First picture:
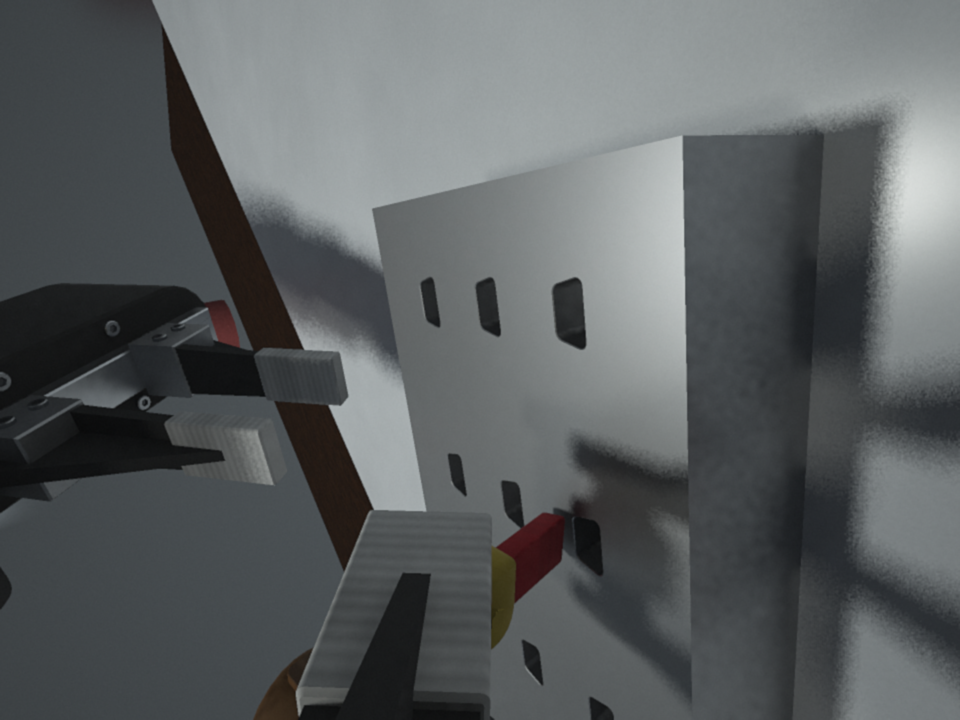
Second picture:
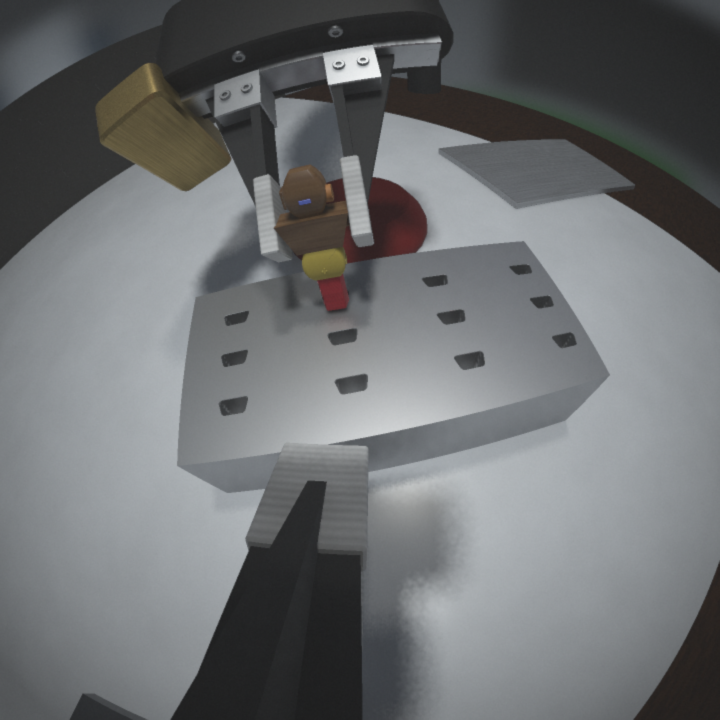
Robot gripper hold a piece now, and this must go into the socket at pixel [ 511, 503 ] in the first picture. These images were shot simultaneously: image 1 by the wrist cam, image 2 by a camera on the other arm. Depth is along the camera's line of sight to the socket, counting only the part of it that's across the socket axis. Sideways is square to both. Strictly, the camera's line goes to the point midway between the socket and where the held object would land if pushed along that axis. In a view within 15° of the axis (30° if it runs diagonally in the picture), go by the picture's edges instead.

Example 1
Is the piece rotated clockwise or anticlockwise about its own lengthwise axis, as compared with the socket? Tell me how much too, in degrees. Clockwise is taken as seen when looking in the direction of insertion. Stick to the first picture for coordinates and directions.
clockwise, 7°
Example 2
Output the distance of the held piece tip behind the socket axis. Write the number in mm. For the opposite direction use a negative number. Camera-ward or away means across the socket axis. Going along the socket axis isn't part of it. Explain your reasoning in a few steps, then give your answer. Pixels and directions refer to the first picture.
The first picture: tip at (552, 533), socket at (511, 503)
The second picture: tip at (336, 305), socket at (343, 336)
Let g be the gap along the axis, d the offset away from the first picture's camera, and s the offset downward in the first picture
s ≈ 8.4 mm
In the first picture it looks -3.6 mm out along the axis: 0.85 g + 0.52 d - 0.03 s = -3.6
In the second picture it looks 11.5 mm out along the axis: 0.61 g - 0.6 d + 0.52 s = 11.5
Solving: g = 2.1 mm, d = -9.8 mm
So: -9.8
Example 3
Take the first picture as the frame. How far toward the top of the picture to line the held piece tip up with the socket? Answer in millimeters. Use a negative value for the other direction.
+8.4
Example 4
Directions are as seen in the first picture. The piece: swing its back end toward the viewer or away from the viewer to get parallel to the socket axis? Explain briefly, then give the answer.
Tip at (552, 533)
10 mm back along its center line: (516, 563)
If it were straight, that would be at (509, 562)
The difference has a component of 5.0 px toward the viewer
At about 2.99 px/mm, that's 5.0 / 2.99 = 1.7 mm
Its back end leans asin(1.7 / 10) = 10° that way, so its tip points away from the viewer
So: away
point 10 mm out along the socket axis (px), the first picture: (472, 526)
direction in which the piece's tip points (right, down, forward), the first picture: [0.67, -0.22, 0.71]
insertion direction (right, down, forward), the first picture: [0.78, -0.26, 0.57]
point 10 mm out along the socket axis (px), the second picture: (339, 317)
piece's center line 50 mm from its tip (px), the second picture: (300, 172)
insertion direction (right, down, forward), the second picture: [0.07, 0.54, 0.84]
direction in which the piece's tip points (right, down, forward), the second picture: [0.17, 0.65, 0.74]
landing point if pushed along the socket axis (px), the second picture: (337, 309)
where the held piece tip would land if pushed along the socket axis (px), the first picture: (560, 528)
